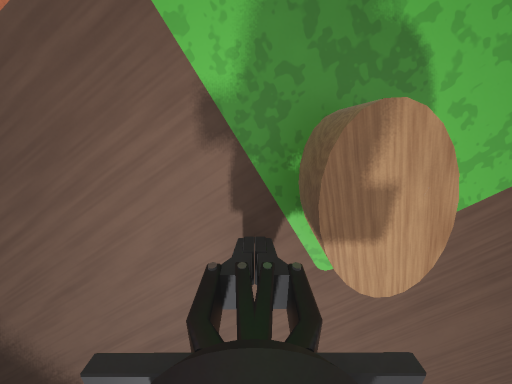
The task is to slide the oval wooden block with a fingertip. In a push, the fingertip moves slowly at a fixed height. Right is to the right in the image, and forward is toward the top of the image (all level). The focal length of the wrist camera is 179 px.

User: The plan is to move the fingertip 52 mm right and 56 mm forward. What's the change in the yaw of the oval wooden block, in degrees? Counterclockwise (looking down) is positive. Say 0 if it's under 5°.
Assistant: -30

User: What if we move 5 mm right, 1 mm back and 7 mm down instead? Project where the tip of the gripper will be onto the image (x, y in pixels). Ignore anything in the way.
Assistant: [261, 248]

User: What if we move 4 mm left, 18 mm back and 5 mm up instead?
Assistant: [249, 278]
